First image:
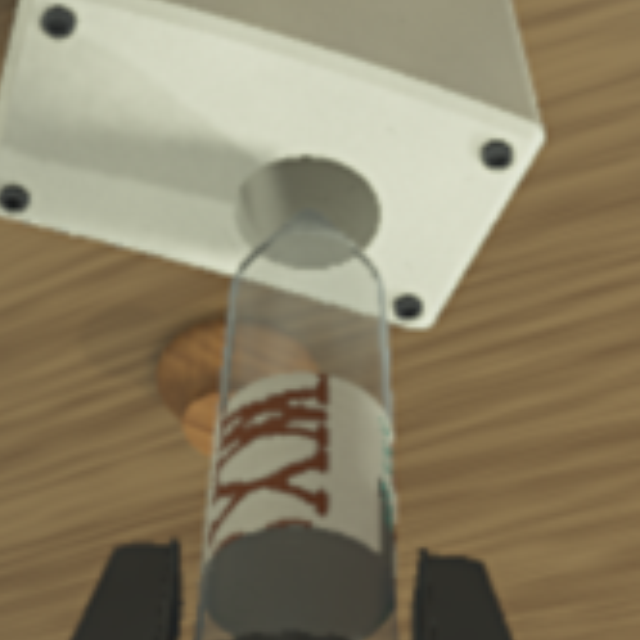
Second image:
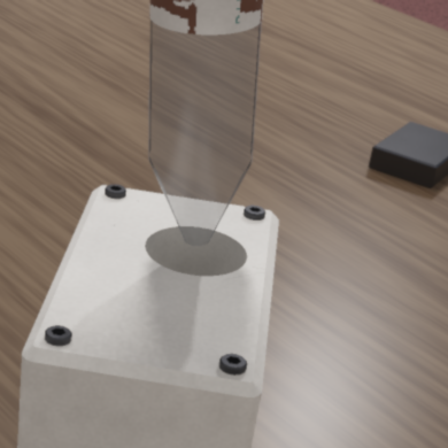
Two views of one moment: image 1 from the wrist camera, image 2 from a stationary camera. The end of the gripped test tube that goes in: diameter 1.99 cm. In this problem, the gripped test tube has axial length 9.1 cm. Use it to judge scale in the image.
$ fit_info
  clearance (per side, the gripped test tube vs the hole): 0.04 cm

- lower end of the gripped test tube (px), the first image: [309, 223]
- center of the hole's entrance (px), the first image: [307, 214]
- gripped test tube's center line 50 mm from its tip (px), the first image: [302, 470]
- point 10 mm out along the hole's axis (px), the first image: [306, 259]
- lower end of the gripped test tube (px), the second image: [197, 240]
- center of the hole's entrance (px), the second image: [196, 250]
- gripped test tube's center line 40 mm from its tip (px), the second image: [204, 44]
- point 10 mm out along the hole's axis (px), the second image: [202, 205]
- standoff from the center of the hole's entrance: 2.1 mm
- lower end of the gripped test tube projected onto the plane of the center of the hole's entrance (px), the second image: [195, 249]
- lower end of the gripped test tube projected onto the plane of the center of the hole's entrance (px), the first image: [309, 214]
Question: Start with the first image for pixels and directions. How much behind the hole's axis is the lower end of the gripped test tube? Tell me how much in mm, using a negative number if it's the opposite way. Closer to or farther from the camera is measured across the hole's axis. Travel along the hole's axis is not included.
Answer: 0.0
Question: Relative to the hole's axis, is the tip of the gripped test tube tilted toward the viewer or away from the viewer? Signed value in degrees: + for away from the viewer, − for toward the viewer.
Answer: +5
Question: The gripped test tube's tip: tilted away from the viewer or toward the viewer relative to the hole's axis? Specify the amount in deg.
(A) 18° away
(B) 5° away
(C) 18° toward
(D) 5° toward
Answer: B
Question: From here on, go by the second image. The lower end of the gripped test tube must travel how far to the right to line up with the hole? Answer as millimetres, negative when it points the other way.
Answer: +0.1
